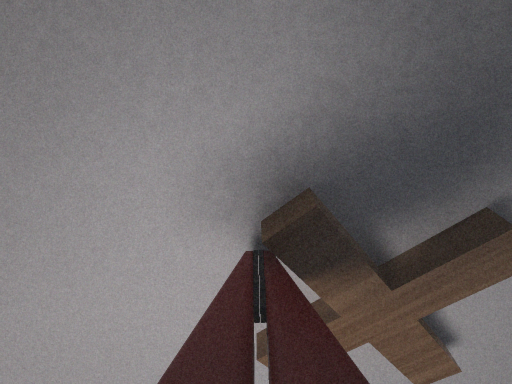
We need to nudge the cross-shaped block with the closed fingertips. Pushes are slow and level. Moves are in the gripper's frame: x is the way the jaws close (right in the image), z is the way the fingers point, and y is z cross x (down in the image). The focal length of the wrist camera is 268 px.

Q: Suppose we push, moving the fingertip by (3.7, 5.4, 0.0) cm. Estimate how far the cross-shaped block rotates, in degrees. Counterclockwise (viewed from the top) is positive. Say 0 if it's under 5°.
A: 23
